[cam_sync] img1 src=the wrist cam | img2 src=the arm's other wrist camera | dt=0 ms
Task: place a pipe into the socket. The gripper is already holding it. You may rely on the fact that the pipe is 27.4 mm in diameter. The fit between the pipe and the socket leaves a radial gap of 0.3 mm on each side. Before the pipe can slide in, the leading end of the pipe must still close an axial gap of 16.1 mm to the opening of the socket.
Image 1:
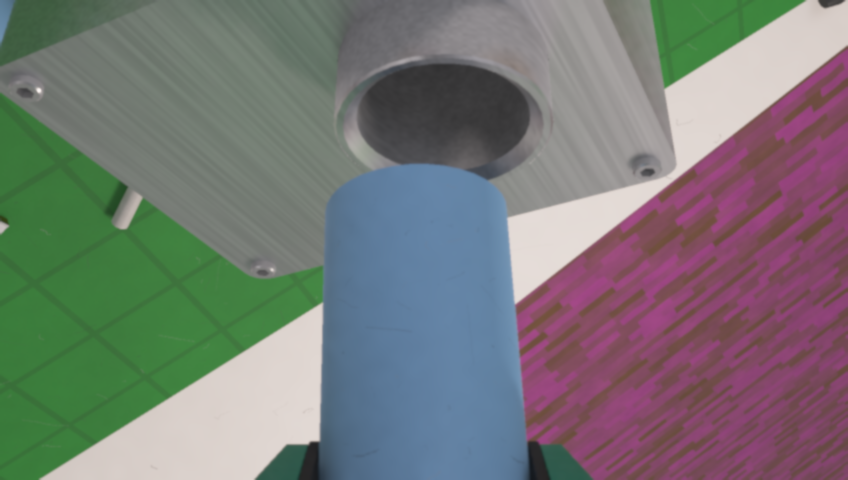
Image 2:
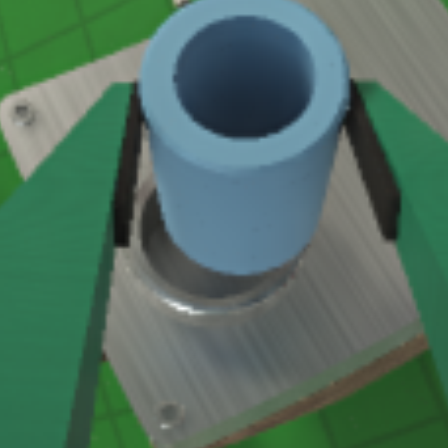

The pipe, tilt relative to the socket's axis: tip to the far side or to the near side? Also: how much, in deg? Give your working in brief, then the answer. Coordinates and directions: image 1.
If it were straight, the pipe would be seen about 57° from end-on
It's seen about 59° from end-on
Its rear end leans 59 - 57 = 2° to the far side, so its tip points to the near side
So: near side, 2°
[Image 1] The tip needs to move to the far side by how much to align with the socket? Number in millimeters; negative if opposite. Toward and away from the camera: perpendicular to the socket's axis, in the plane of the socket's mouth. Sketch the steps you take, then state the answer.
Image 1: tip at [416, 215], socket at [443, 130]
Image 2: tip at [241, 199], socket at [215, 225]
Let g be the gap along the axis, d the offset away from image 1's camera, and s the offset to the right in image 1
s ≈ -4.2 mm
In image 1 it looks 12.6 mm out along the axis: 0.79 g + 0.61 d + 0.01 s = 12.6
In image 2 it looks 4.8 mm out along the axis: 0.29 g + 0.96 d - 0.08 s = 4.8
Solving: g = 16.2 mm, d = -0.2 mm
So: 0.2
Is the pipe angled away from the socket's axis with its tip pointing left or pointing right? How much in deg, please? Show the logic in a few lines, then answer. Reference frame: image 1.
Tip at [416, 215]
30 mm back along its center line: [421, 404]
If it were straight, that would be at [414, 402]
The difference has a component of 7.4 px right
At about 7.42 px/mm, that's 7.4 / 7.42 = 1.0 mm
Its rear end leans asin(1.0 / 30) = 2° that way, so its tip points left
So: left, 2°
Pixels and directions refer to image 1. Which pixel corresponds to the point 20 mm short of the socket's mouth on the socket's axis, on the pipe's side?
[444, 237]
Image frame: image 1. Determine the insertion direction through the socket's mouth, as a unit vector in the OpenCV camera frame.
[0.00, -0.86, 0.52]
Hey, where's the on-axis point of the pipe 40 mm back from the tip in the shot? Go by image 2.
[244, 103]
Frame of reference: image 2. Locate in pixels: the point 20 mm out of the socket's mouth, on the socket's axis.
[217, 192]
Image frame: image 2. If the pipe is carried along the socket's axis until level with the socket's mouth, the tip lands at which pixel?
[238, 225]
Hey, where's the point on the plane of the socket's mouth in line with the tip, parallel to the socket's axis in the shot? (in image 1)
[416, 130]
